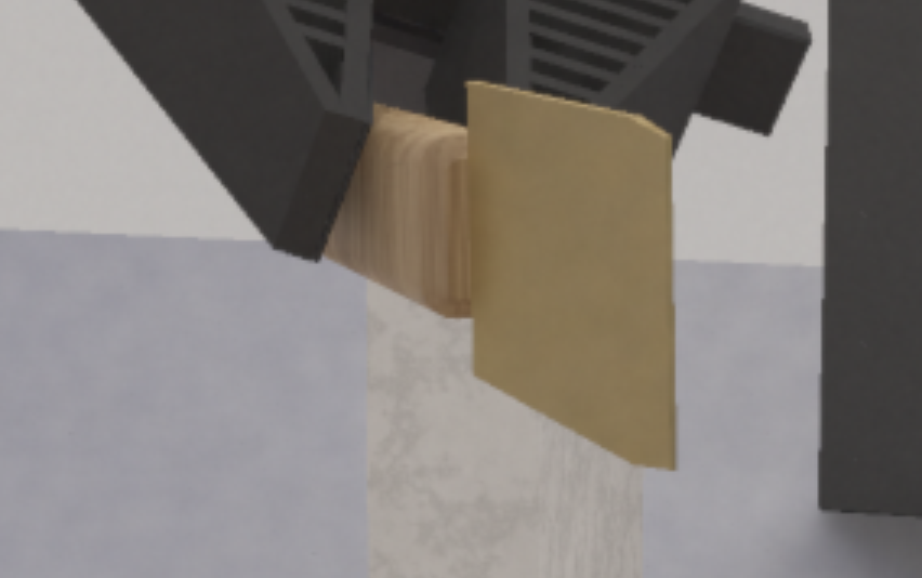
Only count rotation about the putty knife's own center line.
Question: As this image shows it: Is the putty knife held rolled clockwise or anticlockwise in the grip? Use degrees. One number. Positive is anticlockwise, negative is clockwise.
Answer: 19

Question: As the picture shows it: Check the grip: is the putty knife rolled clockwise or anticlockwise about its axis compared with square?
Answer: anticlockwise

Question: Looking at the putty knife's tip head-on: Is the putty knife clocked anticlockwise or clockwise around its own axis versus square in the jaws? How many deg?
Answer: 19° anticlockwise

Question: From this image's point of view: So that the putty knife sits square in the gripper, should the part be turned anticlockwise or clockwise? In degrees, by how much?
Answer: 19° clockwise
